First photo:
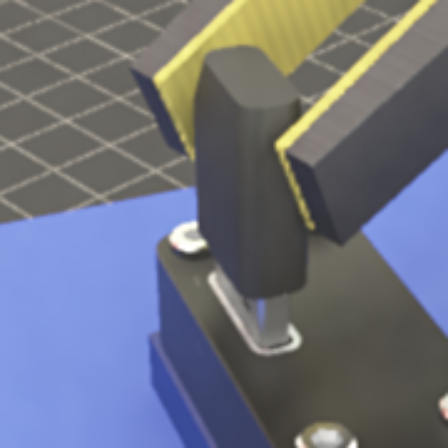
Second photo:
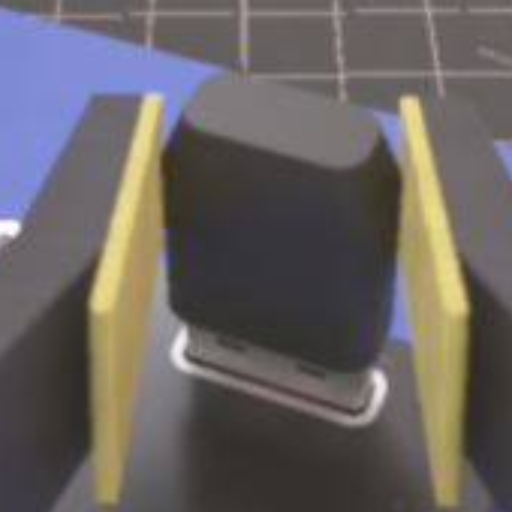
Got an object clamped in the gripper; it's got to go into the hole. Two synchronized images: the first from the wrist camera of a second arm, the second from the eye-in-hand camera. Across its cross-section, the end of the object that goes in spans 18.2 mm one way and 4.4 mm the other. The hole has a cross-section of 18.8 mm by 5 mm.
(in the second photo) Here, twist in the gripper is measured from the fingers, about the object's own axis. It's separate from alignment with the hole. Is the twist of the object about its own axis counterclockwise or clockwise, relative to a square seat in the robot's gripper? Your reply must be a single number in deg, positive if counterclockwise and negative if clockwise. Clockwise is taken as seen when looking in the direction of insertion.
-21
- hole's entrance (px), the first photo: (253, 308)
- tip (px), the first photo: (251, 308)
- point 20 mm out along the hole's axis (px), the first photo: (253, 173)
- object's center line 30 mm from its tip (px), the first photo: (250, 96)
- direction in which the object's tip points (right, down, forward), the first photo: [0.01, 0.70, 0.71]
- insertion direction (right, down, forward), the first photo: [0.01, 0.70, 0.71]
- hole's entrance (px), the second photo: (277, 369)
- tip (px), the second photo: (278, 365)
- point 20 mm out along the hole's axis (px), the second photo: (278, 226)
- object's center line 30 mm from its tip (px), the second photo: (281, 140)
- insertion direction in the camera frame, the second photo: [-0.01, 0.79, 0.61]
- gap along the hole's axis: 0.2 mm
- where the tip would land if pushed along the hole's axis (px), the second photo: (278, 366)
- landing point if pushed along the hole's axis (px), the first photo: (251, 309)
